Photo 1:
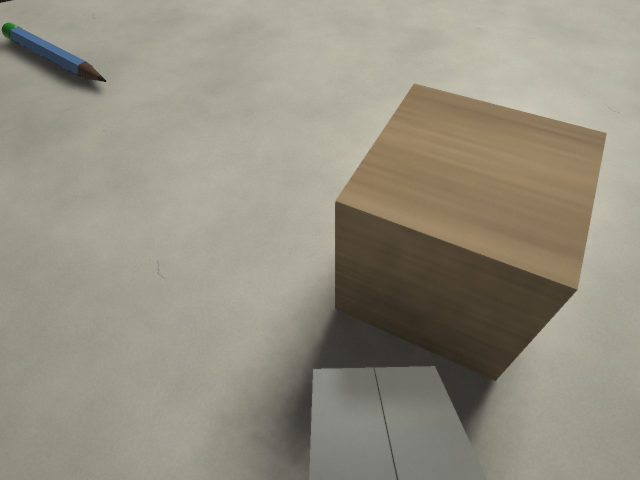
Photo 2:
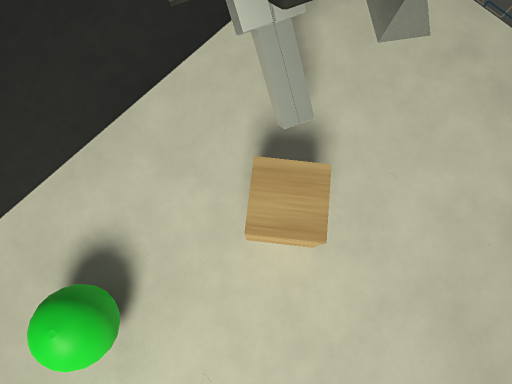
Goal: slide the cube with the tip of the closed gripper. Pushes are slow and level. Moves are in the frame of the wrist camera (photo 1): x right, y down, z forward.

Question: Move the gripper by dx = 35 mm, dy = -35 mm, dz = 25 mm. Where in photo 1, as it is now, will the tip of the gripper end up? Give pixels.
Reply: [481, 249]

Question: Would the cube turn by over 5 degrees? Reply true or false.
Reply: true
